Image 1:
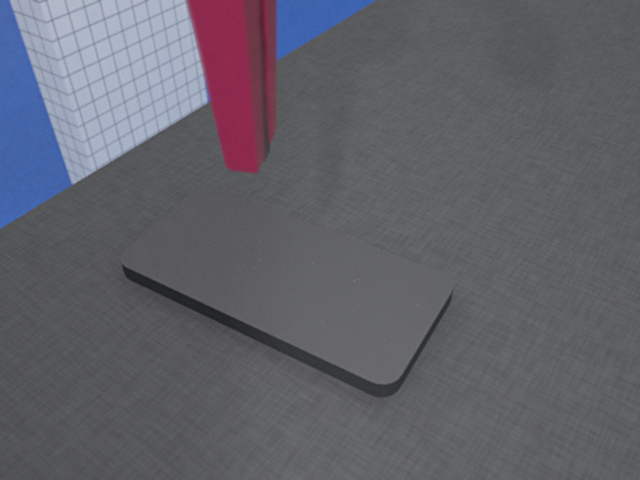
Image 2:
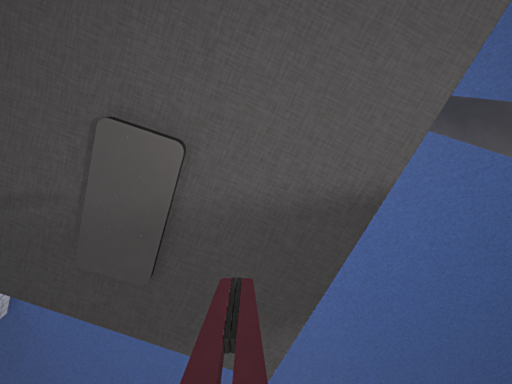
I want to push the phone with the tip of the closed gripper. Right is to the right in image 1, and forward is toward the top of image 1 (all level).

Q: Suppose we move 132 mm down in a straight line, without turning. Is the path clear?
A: Yes
